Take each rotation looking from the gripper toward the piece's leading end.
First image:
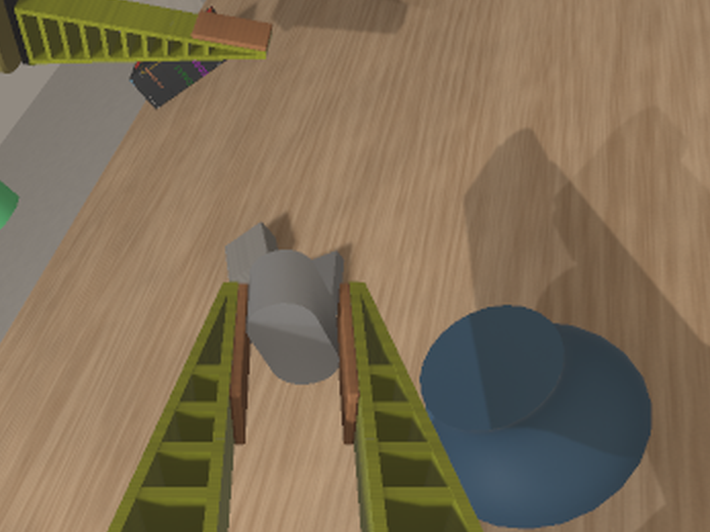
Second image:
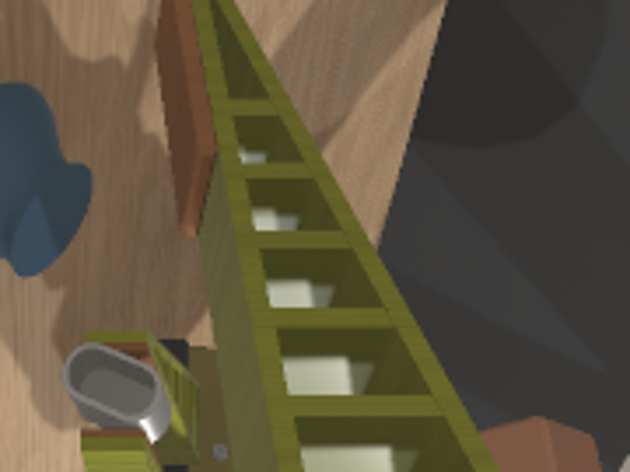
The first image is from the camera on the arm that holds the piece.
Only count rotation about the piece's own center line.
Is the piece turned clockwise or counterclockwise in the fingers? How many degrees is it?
Counterclockwise, 24°
